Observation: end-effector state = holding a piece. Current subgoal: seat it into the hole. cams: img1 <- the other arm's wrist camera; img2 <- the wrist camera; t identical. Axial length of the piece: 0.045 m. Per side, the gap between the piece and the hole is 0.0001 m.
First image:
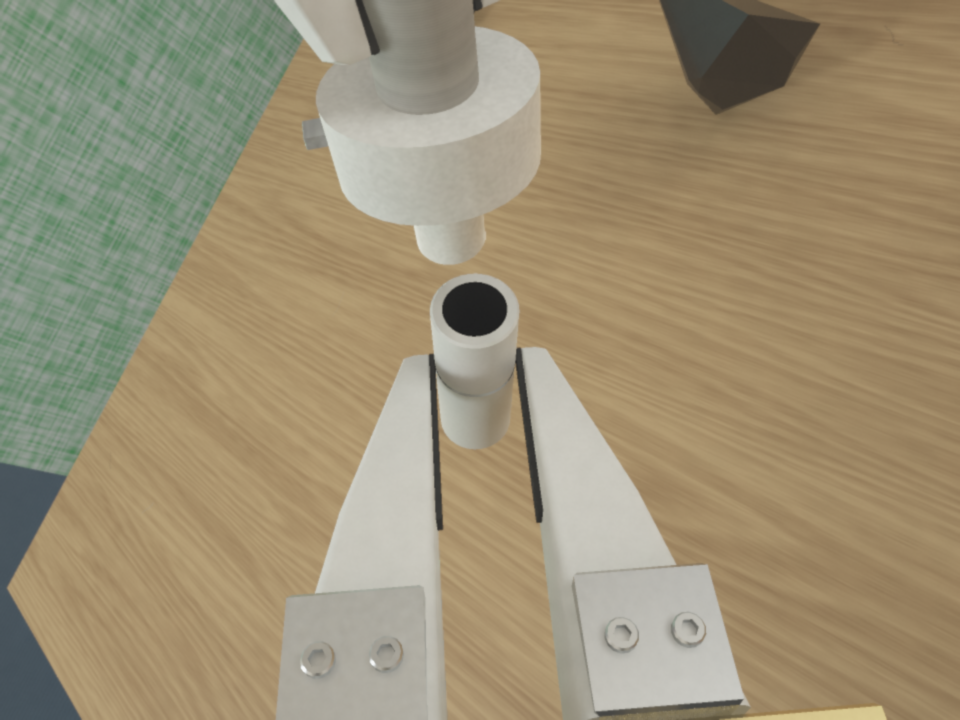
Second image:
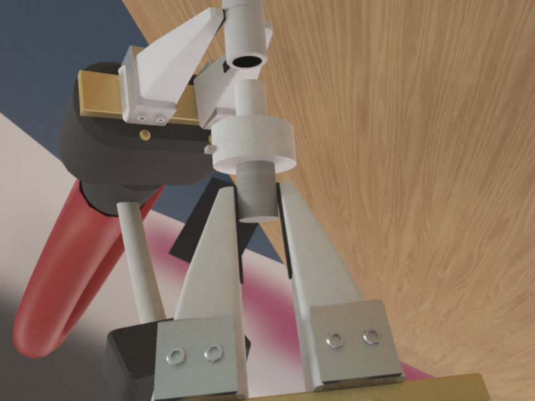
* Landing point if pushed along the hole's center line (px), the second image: (247, 54)
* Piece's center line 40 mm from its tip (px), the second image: (257, 203)
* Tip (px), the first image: (451, 240)
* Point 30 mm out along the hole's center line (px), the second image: (254, 146)

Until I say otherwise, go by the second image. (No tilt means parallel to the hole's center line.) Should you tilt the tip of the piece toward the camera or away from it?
toward

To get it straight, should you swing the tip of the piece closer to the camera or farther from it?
closer
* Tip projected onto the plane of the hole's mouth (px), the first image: (453, 281)

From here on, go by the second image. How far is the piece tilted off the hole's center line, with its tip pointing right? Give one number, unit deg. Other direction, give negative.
1

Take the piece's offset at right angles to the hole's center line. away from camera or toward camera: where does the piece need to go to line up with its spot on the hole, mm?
away from camera, 6.2 mm

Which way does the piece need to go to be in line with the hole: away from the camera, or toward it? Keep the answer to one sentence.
It needs to go away from the camera.
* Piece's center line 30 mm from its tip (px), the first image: (424, 64)
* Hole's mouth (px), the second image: (247, 62)
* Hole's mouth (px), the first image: (474, 308)
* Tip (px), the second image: (250, 85)
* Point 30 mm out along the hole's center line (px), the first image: (473, 177)
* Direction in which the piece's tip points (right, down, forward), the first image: [0.08, 0.56, 0.82]
